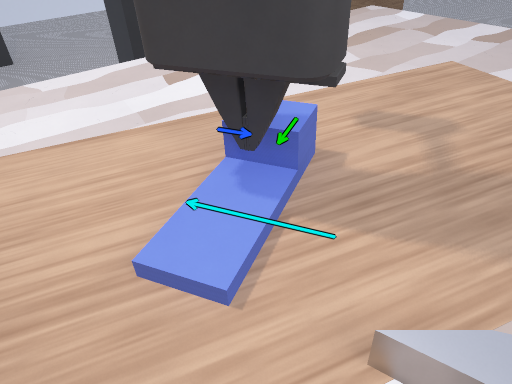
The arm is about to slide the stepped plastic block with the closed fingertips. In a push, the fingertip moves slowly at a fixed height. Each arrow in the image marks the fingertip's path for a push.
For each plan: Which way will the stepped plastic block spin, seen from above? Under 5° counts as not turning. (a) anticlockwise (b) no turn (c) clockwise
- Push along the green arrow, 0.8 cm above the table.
b
